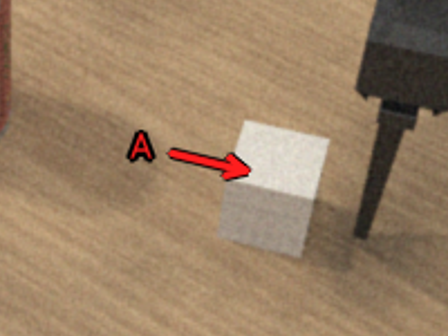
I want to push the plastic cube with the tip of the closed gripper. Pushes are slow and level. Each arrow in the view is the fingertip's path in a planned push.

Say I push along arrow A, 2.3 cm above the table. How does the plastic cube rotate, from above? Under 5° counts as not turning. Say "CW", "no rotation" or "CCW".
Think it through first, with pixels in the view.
The push goes from (172, 153) to (245, 170).
In the view, it goes mostly right.
The center of mass is at (272, 188). Projected to the push's height, it's at (274, 177).
The push's line passes through the center of mass.
Pushing right, through the center of mass, slides it with almost no turn.
Answer: no rotation
